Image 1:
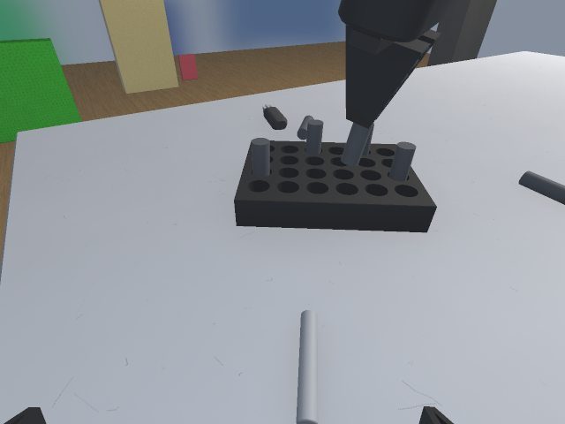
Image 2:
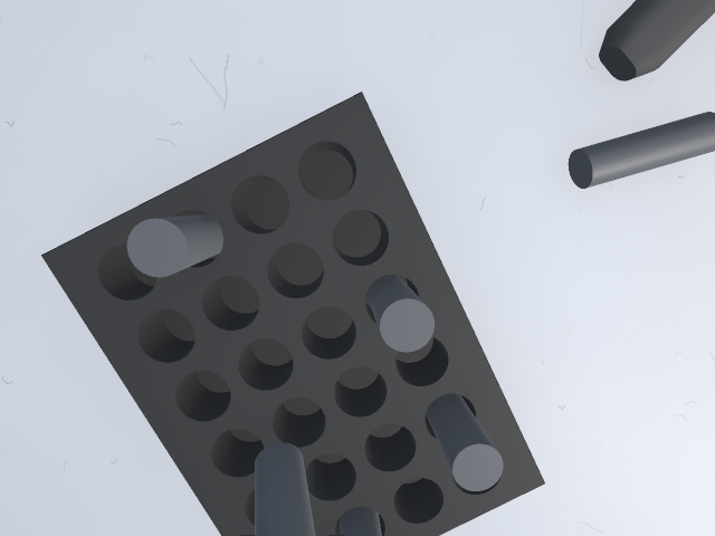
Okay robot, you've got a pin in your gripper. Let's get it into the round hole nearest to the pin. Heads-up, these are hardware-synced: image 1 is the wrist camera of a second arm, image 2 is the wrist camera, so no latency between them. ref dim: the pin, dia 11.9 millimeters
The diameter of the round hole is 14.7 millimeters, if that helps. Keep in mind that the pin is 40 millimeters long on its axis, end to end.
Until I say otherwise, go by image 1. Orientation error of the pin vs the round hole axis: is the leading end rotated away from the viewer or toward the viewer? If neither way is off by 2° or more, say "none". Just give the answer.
Toward
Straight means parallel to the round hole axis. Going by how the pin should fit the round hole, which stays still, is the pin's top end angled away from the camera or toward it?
The top end is angled 8 degrees away from the camera.
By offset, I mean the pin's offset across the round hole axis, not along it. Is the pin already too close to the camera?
Yes
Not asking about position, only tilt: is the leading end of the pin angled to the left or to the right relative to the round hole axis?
Left
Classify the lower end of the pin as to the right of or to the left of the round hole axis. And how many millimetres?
Right, 2.8 mm
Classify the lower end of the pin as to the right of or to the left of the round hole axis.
Right
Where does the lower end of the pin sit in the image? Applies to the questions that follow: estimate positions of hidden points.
(349, 162)
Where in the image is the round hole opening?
(343, 174)
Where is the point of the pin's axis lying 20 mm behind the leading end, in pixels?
(359, 132)
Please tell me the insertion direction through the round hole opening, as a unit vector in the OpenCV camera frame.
[-0.02, 0.81, 0.59]
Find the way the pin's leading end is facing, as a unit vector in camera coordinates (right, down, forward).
[-0.21, 0.84, 0.50]
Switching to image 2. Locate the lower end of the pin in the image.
(279, 462)
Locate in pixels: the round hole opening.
(299, 422)
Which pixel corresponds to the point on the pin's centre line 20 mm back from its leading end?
(284, 532)
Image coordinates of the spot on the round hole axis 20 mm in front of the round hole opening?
(292, 467)
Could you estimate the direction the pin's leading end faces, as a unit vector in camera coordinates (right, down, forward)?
[-0.23, -0.28, 0.93]
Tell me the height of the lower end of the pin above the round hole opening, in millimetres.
12.0 mm
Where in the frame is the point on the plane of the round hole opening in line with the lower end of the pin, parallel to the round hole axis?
(284, 436)
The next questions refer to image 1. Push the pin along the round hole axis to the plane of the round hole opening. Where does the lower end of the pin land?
(346, 178)
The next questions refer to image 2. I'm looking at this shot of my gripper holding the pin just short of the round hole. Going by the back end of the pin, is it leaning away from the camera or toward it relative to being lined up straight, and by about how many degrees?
Away from the camera, 6°
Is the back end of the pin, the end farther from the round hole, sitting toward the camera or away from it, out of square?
Away from it
